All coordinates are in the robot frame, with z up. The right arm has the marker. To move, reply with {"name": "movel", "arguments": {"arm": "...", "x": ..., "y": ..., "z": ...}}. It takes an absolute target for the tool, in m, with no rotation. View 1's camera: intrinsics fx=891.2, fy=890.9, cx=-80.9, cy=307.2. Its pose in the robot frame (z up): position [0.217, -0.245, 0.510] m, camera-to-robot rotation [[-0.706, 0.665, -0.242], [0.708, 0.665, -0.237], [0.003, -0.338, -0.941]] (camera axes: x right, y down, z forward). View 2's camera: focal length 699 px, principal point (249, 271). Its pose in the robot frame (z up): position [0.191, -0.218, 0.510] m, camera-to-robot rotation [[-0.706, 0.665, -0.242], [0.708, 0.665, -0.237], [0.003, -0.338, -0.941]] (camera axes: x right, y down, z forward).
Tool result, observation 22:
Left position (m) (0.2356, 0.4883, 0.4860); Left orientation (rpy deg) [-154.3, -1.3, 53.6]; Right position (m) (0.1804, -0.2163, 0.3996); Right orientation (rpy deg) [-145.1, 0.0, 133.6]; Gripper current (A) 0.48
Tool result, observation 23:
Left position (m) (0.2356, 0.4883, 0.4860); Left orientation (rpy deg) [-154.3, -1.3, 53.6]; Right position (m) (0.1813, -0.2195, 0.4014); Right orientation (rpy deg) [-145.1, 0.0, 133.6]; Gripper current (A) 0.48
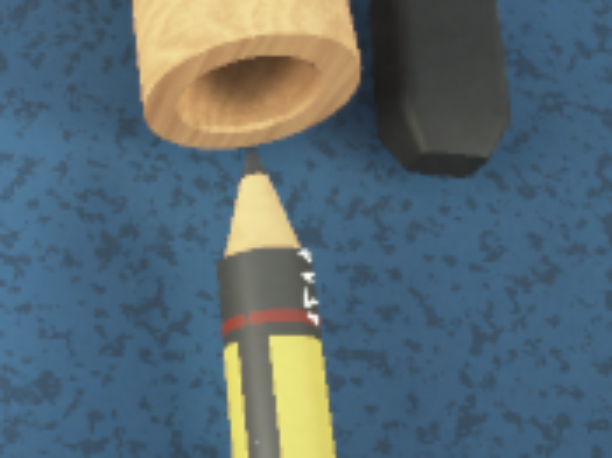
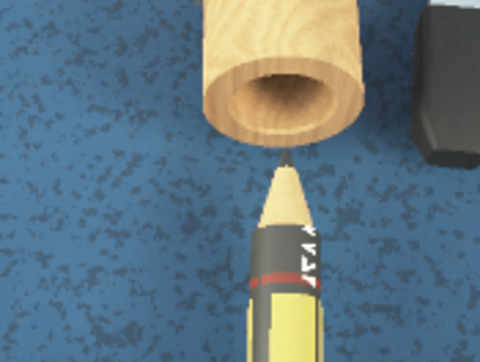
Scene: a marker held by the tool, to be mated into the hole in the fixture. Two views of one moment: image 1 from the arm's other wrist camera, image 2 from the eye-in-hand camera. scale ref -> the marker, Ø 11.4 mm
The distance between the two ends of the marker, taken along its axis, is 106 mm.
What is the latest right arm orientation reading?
[-145.1, 0.0, 133.6]
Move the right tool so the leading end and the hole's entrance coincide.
{"name": "movel", "arguments": {"arm": "right", "x": 0.1771, "y": -0.2246, "z": 0.4045}}
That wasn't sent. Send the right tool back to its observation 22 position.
{"name": "movel", "arguments": {"arm": "right", "x": 0.1804, "y": -0.2163, "z": 0.3996}}
